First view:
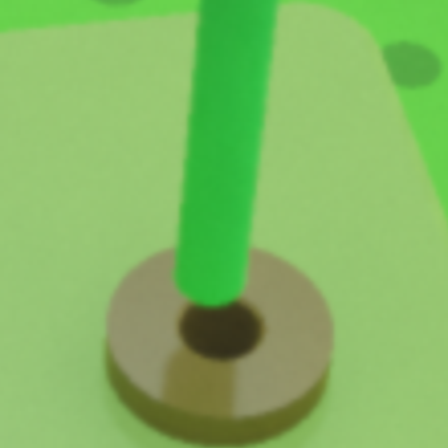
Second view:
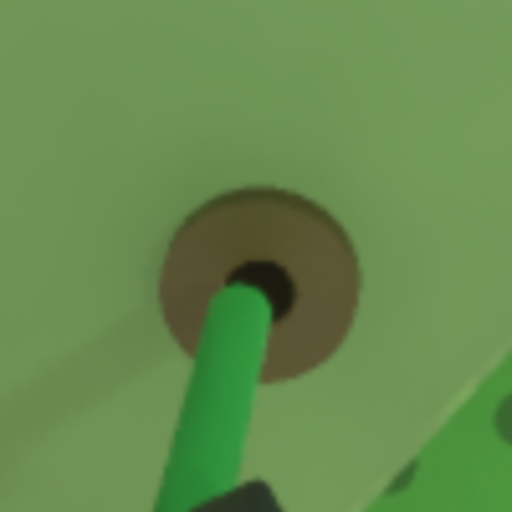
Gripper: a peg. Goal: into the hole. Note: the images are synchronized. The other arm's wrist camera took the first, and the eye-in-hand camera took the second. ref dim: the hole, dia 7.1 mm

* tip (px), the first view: (209, 277)
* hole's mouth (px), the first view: (220, 326)
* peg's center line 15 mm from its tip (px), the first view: (222, 152)
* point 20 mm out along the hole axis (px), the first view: (238, 163)
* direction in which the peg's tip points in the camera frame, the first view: [-0.07, 0.74, 0.67]
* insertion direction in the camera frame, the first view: [-0.07, 0.74, 0.67]
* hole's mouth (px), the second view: (258, 294)
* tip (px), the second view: (239, 313)
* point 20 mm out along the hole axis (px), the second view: (238, 383)
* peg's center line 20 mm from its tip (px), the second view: (217, 408)
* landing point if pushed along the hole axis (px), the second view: (246, 286)
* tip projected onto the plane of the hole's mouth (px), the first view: (204, 329)
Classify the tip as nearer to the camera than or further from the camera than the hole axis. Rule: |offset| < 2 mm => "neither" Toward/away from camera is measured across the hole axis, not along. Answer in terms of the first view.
neither
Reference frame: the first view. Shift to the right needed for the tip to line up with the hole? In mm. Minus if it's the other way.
+1
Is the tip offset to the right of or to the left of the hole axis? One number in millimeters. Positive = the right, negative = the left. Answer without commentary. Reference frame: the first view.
-1
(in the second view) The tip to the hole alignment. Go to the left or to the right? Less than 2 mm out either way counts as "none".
none
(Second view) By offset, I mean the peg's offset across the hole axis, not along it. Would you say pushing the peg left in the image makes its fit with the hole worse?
Yes
